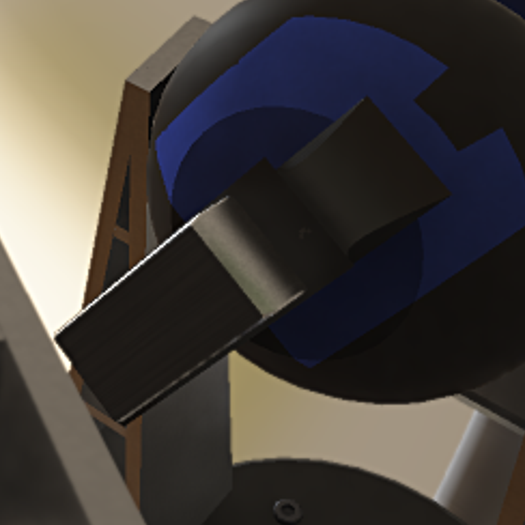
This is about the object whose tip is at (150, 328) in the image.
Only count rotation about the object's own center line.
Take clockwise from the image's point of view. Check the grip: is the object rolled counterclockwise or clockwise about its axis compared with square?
clockwise
